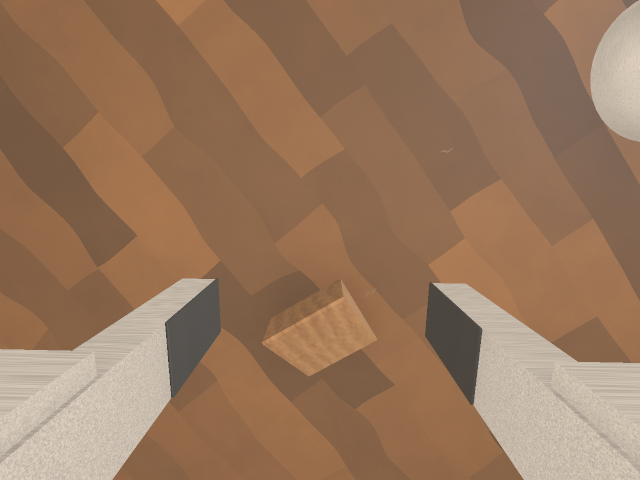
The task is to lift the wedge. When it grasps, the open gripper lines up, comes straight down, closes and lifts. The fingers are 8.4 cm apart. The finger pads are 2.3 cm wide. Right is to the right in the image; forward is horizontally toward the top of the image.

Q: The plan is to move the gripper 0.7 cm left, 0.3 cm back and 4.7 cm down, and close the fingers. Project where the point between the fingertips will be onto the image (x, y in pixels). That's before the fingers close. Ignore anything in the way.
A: (310, 278)

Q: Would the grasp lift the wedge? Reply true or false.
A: false

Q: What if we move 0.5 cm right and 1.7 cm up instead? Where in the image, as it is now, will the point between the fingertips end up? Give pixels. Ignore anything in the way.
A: (336, 327)

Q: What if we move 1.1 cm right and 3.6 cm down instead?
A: (344, 280)

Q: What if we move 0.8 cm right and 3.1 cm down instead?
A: (338, 283)

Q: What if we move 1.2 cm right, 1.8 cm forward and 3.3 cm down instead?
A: (347, 247)
